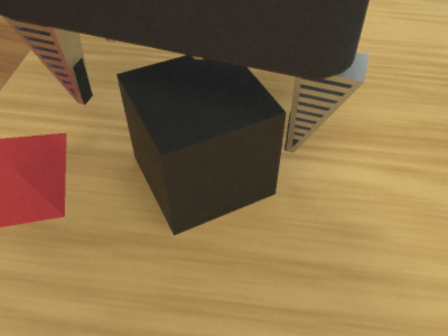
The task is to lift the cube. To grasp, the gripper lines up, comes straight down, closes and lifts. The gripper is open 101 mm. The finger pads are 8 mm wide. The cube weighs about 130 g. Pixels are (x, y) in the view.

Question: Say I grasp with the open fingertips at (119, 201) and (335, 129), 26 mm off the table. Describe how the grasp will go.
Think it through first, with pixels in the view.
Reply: Way in: clear.
The fingers overlap it by 26 mm from their tips.
Width at the pads: 52 mm
Once gripped, the pads press on it head-on.
Weight: about 130 g
Center of mass: (201, 137), 20 mm horizontally from the middle of where it's gripped
The pads can hold that.
Answer: It's held firmly, and lifts cleanly.
